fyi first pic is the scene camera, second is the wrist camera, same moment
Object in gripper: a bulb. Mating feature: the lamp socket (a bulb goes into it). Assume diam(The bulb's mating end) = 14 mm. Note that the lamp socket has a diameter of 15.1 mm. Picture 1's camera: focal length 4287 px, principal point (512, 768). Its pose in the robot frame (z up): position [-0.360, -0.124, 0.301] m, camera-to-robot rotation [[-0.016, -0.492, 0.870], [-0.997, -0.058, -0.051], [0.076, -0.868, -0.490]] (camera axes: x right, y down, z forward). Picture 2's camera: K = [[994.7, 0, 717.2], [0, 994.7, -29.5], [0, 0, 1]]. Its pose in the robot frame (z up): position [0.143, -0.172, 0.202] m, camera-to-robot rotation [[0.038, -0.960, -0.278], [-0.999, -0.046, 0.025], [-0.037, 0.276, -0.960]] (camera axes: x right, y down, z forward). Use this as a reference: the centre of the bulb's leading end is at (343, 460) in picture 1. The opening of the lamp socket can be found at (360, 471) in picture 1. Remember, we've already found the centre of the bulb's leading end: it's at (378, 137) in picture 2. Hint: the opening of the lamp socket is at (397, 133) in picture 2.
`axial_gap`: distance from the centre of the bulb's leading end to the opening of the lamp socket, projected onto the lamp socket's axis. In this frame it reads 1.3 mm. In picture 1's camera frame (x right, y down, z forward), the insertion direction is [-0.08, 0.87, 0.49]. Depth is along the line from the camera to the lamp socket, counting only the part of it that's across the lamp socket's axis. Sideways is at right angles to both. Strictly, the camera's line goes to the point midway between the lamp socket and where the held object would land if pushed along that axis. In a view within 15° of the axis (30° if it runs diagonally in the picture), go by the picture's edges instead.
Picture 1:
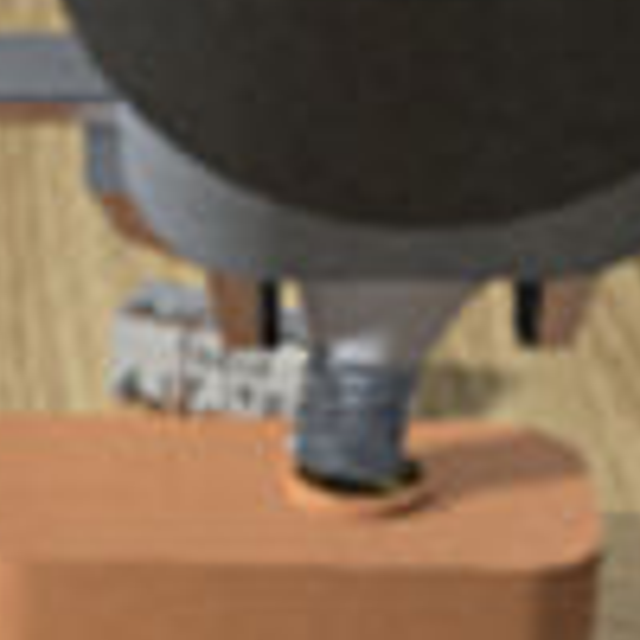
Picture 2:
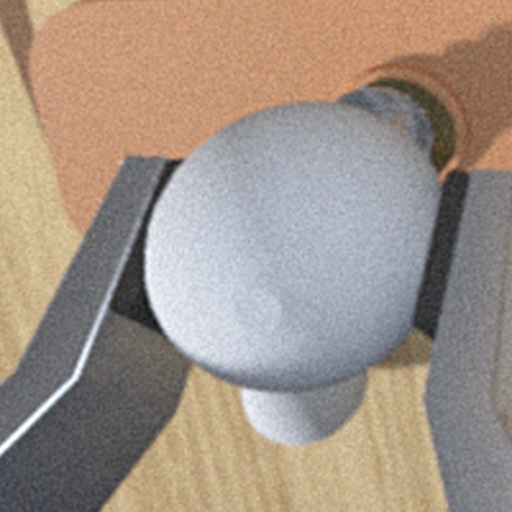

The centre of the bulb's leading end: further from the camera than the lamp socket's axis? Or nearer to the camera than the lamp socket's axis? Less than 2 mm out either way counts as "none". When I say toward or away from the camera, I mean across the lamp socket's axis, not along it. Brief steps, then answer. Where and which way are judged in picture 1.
Picture 1: leading end at (343, 460), lamp socket at (360, 471)
Picture 2: leading end at (378, 137), lamp socket at (397, 133)
Let g be the gap along the axis, d the offset away from picture 1's camera, and s the offset to the right in picture 1
s ≈ -2.0 mm
In picture 1 it looks 1.2 mm out along the axis: 0.9 g + 0.43 d = 1.2
In picture 2 it looks 1.6 mm out along the axis: 0.53 g - 0.68 d - 0.51 s = 1.6
Solving: g = 1.3 mm, d = 0.1 mm
So: none
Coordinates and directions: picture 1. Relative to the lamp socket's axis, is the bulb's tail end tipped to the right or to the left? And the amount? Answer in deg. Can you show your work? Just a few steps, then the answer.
Leading end at (343, 460)
10 mm back along its center line: (360, 378)
If it were straight, that would be at (348, 380)
The difference has a component of 12.0 px to the right
At about 8.78 px/mm, that's 12.0 / 8.78 = 1.4 mm
Its tail end leans asin(1.4 / 10) = 8° that way, so its leading end points to the left
So: 8 deg right
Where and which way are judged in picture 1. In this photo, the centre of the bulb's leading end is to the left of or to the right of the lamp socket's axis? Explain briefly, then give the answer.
Leading end at (343, 460), lamp socket at (360, 471)
Gap along the axis ≈ 1.3 mm
Pushed straight in, it lands at (343, 470)
Its miss has a component of 17.0 px to the left
Scale that way ≈ 8.69 px/mm
Offset = 17.0 / 8.69 = 2.0 mm
So: left
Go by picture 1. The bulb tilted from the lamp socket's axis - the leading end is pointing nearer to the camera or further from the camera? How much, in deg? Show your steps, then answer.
If it were straight, the bulb would be seen about 65° from end-on
It's seen about 72° from end-on
Its tail end leans 72 - 65 = 7° further from the camera, so its leading end points nearer to the camera
So: 7 deg nearer
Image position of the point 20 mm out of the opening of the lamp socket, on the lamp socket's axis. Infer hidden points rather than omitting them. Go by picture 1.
(370, 311)
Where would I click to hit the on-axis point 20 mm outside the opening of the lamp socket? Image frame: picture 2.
(333, 214)
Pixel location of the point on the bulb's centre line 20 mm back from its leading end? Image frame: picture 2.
(335, 199)
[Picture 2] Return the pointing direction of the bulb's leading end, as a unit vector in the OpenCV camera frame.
[-0.11, -0.17, 0.98]
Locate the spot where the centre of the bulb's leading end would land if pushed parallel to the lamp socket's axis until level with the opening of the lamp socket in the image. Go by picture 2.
(382, 132)
